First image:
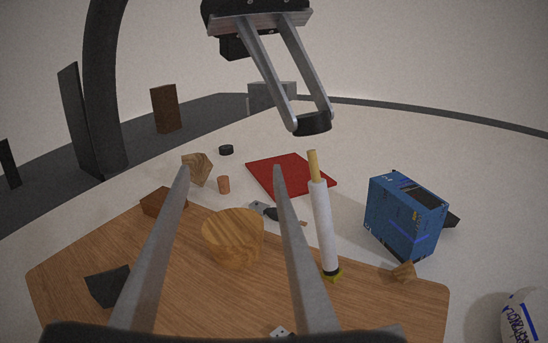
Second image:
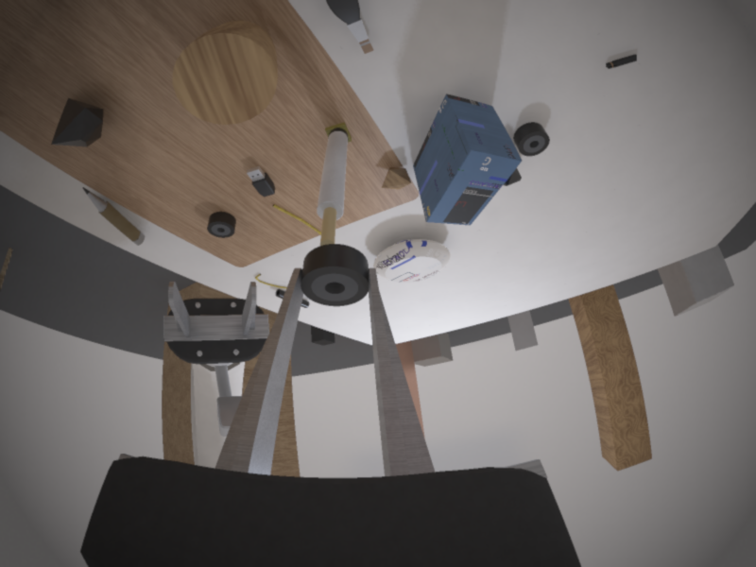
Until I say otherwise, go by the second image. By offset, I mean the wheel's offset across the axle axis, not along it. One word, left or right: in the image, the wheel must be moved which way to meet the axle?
left

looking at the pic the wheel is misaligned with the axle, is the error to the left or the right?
to the right

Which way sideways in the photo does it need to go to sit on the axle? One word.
left
